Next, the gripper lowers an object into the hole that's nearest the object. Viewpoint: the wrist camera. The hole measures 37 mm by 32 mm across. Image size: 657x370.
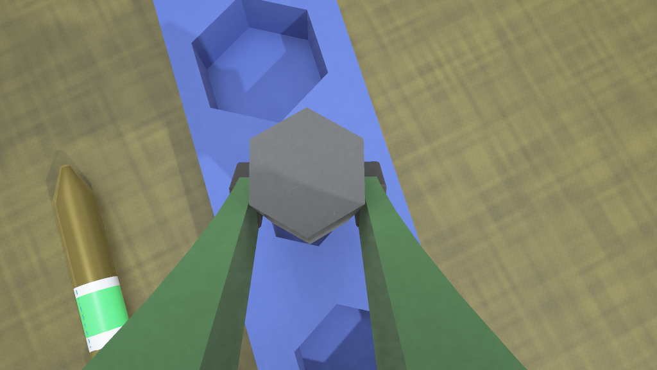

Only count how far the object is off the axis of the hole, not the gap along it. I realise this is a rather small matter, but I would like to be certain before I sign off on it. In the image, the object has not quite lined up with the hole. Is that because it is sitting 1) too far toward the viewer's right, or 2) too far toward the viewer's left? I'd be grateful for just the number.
1
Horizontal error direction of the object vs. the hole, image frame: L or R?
R
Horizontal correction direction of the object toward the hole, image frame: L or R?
L
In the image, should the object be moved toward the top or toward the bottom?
Top
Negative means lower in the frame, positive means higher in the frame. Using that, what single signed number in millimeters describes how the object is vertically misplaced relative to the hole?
-0.8 mm
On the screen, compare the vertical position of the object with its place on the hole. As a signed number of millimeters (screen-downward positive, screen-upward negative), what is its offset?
+0.8 mm
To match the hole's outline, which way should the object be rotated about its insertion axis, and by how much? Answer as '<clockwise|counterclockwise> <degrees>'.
counterclockwise 17
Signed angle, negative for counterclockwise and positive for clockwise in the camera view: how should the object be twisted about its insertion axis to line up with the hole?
-17°
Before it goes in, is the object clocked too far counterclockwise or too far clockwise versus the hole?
clockwise
